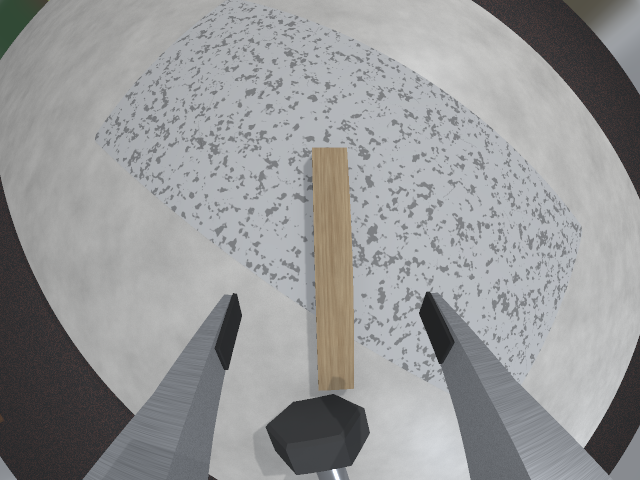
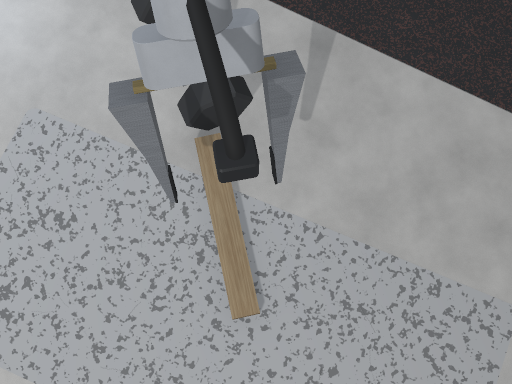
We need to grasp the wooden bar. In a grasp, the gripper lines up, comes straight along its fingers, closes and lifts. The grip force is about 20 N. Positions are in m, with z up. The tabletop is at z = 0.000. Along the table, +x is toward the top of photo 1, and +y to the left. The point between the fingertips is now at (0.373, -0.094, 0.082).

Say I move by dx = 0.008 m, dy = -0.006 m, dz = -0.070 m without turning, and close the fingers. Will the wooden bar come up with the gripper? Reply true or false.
true
